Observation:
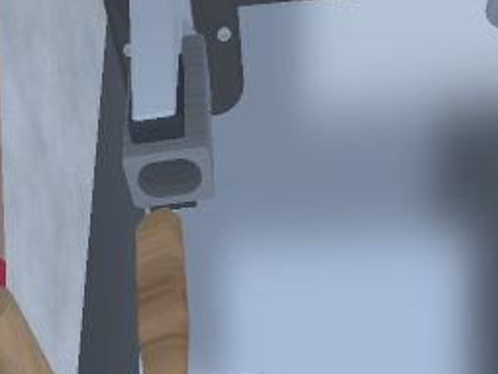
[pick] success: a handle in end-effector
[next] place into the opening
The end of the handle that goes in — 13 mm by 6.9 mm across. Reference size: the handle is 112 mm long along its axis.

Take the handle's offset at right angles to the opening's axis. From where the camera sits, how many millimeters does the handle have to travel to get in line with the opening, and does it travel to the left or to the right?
2.8 mm, to the right
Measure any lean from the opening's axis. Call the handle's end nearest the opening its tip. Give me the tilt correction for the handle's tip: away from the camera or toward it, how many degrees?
Away from the camera, 4°
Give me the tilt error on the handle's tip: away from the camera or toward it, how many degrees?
Toward the camera, 4°
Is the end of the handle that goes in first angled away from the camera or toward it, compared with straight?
toward
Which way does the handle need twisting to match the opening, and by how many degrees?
Clockwise, 18°
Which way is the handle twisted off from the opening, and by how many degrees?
Counterclockwise, 18°
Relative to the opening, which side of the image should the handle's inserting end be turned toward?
Right
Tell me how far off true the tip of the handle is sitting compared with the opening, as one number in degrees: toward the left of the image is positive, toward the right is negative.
3°
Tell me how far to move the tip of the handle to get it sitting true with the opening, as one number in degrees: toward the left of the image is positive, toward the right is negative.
-3°
